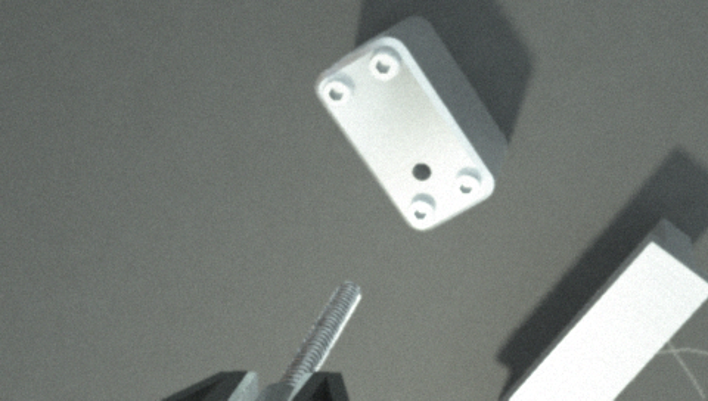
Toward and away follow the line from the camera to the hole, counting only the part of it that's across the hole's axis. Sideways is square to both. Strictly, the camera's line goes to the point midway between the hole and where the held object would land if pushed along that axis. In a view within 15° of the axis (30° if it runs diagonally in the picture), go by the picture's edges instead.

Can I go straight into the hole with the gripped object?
Yes. It's lined up and straight, so push it straight in.

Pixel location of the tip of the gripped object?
(349, 291)

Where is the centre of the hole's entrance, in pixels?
(421, 172)

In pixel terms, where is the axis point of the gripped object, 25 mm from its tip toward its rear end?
(288, 392)

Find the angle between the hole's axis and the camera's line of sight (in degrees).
26 degrees

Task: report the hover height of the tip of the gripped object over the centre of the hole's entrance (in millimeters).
51 mm

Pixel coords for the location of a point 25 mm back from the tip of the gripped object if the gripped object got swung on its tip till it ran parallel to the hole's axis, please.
(287, 391)

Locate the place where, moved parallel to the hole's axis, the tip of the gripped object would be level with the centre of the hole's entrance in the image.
(422, 172)

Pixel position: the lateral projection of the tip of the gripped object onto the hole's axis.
(348, 290)

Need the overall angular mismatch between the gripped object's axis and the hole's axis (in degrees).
0 degrees
